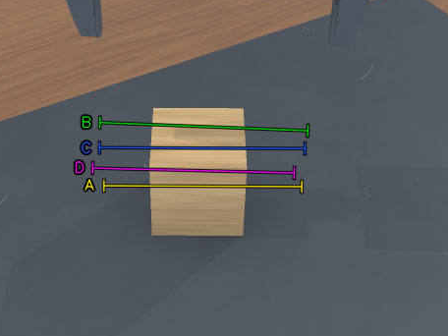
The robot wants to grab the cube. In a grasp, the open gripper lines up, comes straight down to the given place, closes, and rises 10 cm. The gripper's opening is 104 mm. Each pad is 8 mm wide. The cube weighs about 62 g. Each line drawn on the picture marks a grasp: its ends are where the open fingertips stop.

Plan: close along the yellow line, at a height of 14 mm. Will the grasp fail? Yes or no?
No
